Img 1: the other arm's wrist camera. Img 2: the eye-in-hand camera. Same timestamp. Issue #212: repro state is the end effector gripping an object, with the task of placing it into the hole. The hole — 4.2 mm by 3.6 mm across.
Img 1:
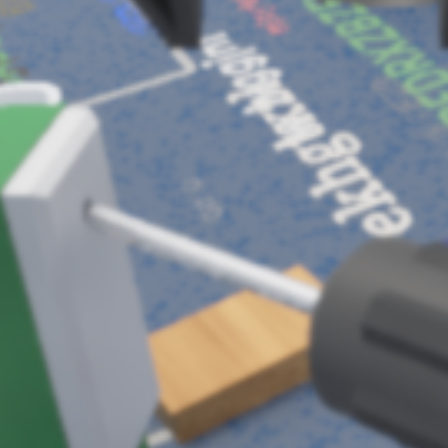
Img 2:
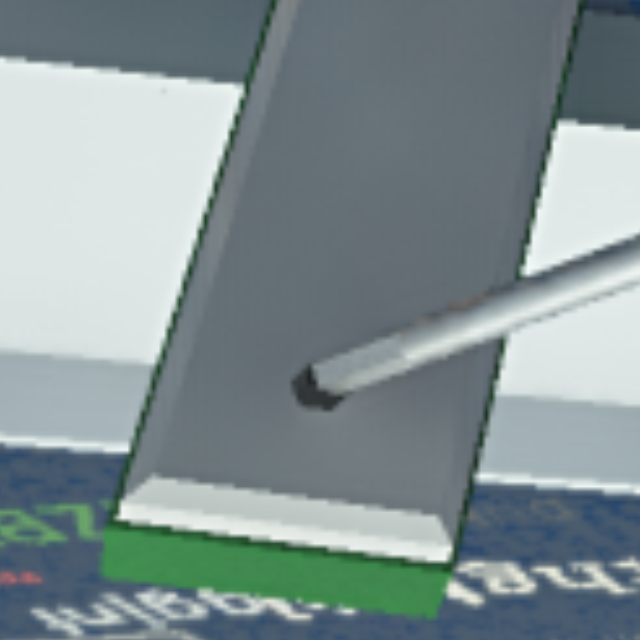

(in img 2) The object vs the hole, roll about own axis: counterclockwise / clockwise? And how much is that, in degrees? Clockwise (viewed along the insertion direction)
Unclear from this view: somewhere between 9 deg clockwise and 20 deg counterclockwise. A closer look or another angle would help.
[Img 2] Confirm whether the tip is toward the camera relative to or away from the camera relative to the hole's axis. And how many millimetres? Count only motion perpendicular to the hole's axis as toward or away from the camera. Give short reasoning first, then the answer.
Img 2: tip at [331, 373], hole at [321, 385]
Img 1: tip at [94, 216], hole at [88, 211]
Let g be the gap along the axis, d the offset away from img 2's camera, and s the offset to the right in img 2
s ≈ 0.4 mm
In img 2 it looks 0.9 mm out along the axis: 0.38 g + 0.92 d = 0.9
In img 1 it looks 0.8 mm out along the axis: 0.92 g + 0.22 d - 0.33 s = 0.8
Solving: g = 0.9 mm, d = 0.6 mm
=> 0.6 mm away
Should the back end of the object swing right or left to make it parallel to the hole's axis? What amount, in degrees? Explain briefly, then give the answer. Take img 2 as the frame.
Tip at [331, 373]
30 mm back along its center line: [605, 272]
If it were straight, that would be at [377, 194]
The difference has a component of 242.3 px right
At about 16.16 px/mm, that's 242.3 / 16.16 = 15.0 mm
Its back end leans asin(15.0 / 30) = 30° that way, so its tip points left
=> 30 deg left
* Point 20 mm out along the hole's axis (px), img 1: [229, 208]
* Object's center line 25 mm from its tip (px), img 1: [221, 266]
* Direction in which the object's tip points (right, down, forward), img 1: [-0.78, -0.15, 0.61]
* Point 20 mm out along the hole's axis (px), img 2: [350, 272]
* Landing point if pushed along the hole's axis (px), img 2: [329, 378]
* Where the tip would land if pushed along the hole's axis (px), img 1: [88, 216]
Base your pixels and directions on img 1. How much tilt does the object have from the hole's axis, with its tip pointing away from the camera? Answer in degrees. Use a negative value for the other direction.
26
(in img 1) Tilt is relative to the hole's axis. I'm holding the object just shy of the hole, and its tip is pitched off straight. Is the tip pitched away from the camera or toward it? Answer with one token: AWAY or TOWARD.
AWAY
